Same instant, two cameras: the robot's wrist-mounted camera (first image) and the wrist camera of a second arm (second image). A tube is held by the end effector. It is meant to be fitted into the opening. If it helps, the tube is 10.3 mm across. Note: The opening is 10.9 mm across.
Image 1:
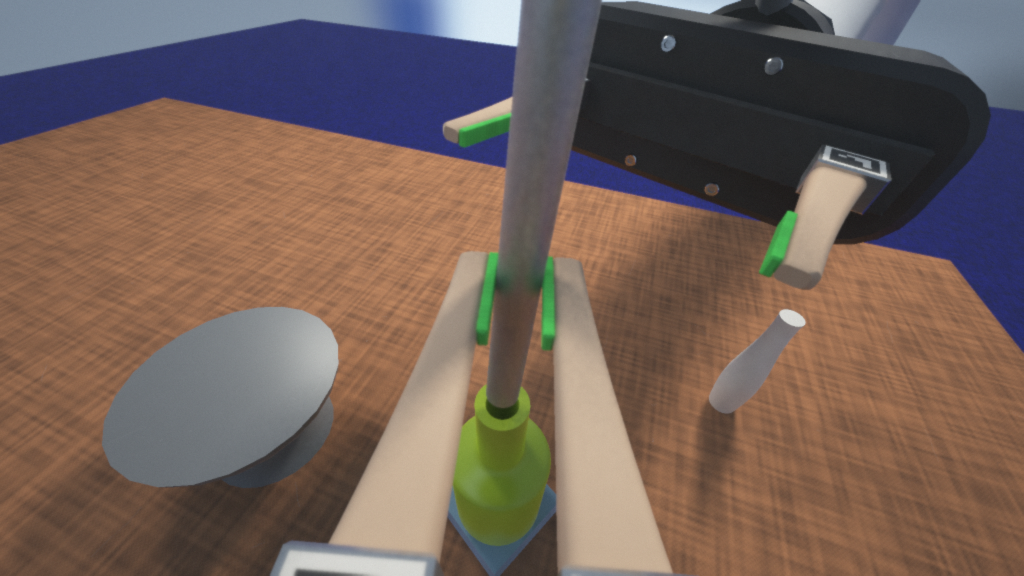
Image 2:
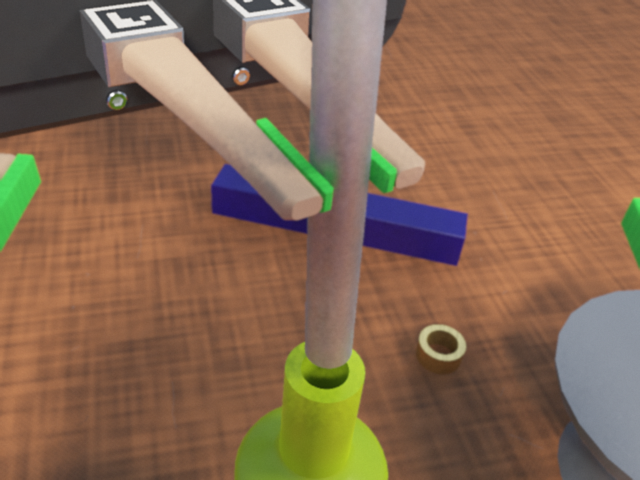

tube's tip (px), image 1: [502, 392]
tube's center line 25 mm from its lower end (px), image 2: [333, 266]
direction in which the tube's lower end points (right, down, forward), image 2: [-0.02, 0.75, 0.67]

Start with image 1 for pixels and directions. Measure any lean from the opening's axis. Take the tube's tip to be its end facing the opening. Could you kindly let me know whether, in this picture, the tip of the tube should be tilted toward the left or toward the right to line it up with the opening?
The tip should be tilted toward the right.

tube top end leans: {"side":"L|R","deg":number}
{"side":"R","deg":3}
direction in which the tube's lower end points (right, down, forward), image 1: [-0.10, 0.71, 0.69]
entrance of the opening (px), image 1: [502, 403]
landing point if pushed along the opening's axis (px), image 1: [502, 403]
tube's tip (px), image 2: [328, 349]

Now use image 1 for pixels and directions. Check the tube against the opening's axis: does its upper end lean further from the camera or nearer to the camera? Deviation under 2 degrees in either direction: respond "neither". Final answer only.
neither

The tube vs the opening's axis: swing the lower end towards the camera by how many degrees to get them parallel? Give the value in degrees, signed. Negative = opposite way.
0
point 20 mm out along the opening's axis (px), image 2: [333, 307]
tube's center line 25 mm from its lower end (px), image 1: [509, 342]
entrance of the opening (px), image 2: [325, 369]
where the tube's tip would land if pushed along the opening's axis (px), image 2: [325, 369]
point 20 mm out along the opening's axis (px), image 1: [504, 367]
